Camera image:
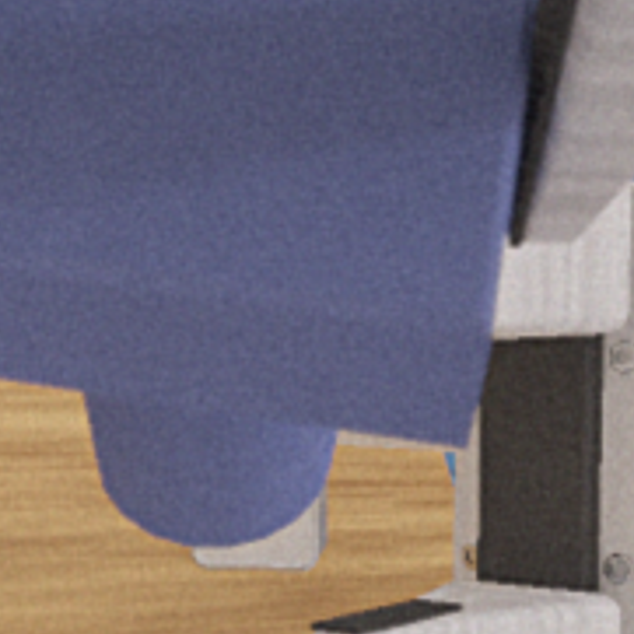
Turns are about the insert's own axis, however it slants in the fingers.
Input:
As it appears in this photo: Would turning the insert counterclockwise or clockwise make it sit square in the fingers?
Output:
counterclockwise

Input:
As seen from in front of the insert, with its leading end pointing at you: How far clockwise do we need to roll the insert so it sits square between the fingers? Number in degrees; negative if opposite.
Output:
10

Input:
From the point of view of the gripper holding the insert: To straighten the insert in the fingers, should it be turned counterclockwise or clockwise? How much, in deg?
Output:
10° counterclockwise
